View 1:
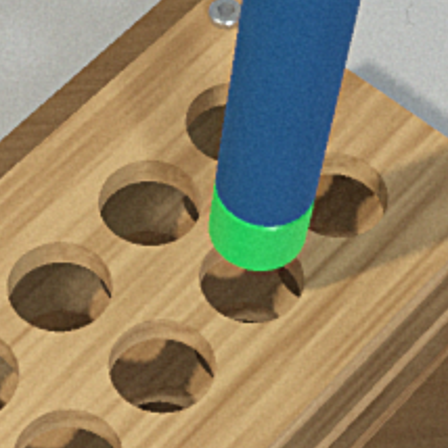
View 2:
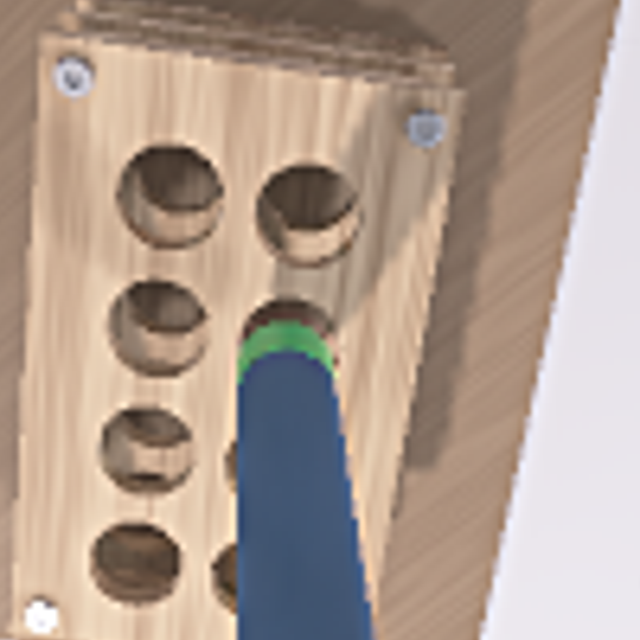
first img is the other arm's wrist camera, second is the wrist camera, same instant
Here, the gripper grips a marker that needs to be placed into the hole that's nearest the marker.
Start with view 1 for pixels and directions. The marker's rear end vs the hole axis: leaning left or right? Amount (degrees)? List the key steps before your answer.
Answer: Leading end at [256, 231]
50 mm back along its center line: [292, 44]
If it were straight, that would be at [278, 37]
The difference has a component of 14.5 px right
At about 7.18 px/mm, that's 14.5 / 7.18 = 2.0 mm
Its rear end leans asin(2.0 / 50) = 2° that way, so its leading end points left
Answer: right, 2 degrees
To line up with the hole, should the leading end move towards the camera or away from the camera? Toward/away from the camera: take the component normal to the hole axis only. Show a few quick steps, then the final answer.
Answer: View 1: leading end at [256, 231], hole at [251, 278]
View 2: leading end at [284, 366], hole at [289, 347]
Let g be the gap along the axis, d the offset away from view 1's camera, and s the offset to the right in view 1
s ≈ 0.0 mm
In view 1 it looks 7.5 mm out along the axis: 0.53 g + 0.85 d = 7.5
In view 2 it looks 3.1 mm out along the axis: 0.33 g - 0.82 d - 0.47 s = 3.1
Solving: g = 12.3 mm, d = 1.2 mm
Answer: towards
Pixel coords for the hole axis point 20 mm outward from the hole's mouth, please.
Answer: [259, 211]
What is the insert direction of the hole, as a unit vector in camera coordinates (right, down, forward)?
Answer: [-0.02, 0.50, 0.87]
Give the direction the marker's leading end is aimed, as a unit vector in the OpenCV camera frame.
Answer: [-0.06, 0.48, 0.88]
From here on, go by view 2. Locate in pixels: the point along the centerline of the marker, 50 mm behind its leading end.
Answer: [294, 493]
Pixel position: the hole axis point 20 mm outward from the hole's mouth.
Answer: [287, 389]
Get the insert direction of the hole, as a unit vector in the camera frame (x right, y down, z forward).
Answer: [0.00, -0.49, 0.87]
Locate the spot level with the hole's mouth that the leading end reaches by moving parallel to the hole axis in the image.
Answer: [286, 341]
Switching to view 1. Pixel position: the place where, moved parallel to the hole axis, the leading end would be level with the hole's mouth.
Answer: [252, 271]
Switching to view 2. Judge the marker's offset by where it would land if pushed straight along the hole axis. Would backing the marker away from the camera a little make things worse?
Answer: No
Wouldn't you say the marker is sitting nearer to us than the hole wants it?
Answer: Yes
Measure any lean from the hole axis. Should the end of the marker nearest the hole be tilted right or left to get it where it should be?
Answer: right
